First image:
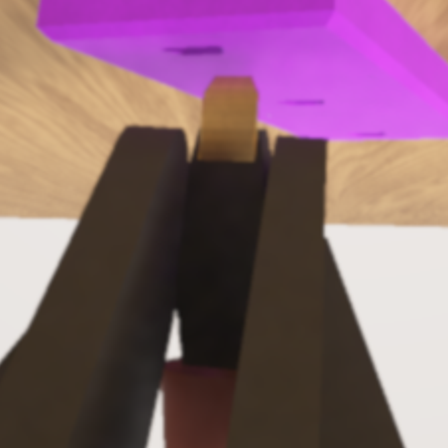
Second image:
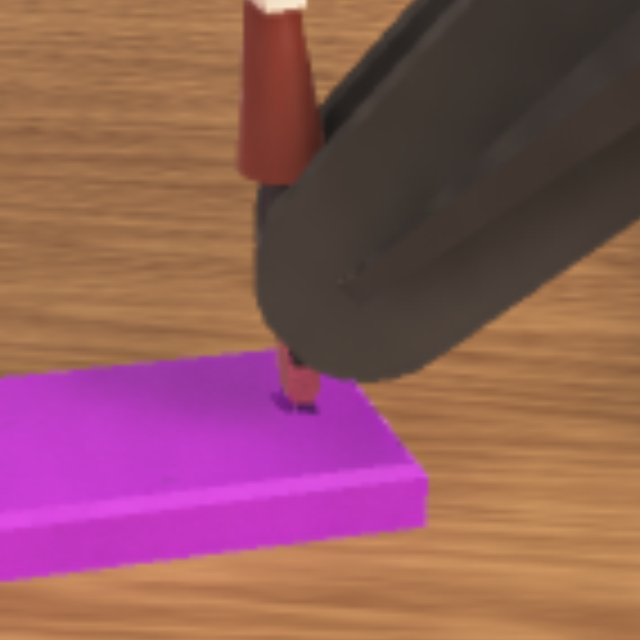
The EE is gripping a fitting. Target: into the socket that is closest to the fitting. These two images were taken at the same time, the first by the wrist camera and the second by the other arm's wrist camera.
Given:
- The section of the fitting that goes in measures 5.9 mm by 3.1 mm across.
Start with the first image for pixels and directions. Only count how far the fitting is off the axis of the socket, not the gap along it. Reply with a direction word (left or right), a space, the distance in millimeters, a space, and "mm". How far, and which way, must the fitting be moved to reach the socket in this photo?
left 4.2 mm

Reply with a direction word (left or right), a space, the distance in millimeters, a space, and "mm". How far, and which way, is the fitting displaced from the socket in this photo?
right 4.2 mm

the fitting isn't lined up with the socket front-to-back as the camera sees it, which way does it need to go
back, away from the camera

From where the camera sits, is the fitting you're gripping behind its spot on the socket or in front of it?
In front

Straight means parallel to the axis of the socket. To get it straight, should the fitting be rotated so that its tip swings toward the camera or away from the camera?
Away from the camera
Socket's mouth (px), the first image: (196, 51)
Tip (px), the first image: (236, 76)
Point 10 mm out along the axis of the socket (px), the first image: (188, 155)
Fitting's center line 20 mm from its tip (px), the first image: (222, 299)
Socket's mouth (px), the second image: (292, 400)
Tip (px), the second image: (299, 397)
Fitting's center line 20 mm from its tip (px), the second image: (286, 216)
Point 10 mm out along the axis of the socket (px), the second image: (296, 313)
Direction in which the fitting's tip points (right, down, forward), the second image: [0.04, 0.89, 0.46]
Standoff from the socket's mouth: 2.5 mm
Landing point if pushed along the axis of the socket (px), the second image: (298, 419)
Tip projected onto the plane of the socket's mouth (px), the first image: (238, 51)
